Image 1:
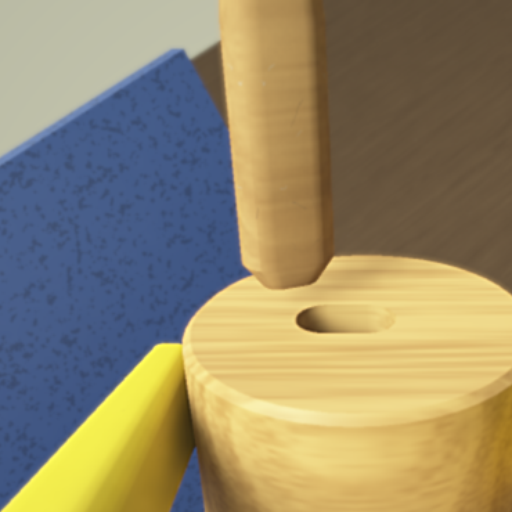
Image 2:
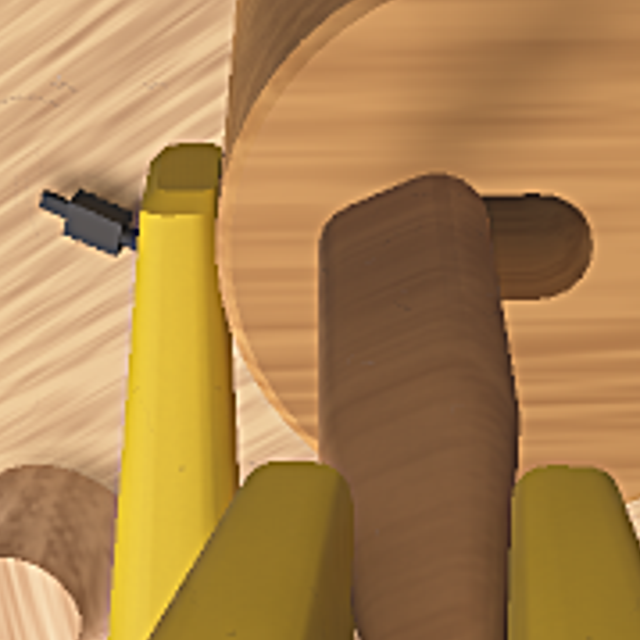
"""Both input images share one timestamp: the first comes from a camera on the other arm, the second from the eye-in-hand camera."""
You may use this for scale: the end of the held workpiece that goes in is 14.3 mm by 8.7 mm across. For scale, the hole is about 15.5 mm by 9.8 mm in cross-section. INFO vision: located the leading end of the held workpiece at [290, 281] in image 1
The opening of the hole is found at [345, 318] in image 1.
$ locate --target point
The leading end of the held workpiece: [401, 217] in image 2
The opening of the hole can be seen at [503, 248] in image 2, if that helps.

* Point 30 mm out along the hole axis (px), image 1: [339, 121]
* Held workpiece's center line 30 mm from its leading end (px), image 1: [276, 82]
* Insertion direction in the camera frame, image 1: [0.00, 0.86, 0.51]
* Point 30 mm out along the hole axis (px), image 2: [530, 412]
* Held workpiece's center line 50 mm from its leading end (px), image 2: [426, 525]
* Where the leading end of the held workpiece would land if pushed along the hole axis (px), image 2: [400, 198]
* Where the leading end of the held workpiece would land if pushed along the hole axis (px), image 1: [292, 305]
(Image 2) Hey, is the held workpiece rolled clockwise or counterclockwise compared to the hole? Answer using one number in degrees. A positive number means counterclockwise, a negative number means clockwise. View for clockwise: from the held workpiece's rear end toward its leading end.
+24
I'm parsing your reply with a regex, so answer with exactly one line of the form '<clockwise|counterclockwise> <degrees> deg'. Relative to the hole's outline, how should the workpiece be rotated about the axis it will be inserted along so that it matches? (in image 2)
clockwise 24 deg
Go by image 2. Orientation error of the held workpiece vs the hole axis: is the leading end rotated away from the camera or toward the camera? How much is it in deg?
0°
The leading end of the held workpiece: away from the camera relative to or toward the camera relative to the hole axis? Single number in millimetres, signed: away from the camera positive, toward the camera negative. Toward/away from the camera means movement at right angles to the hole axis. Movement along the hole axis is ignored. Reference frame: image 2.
-5.6
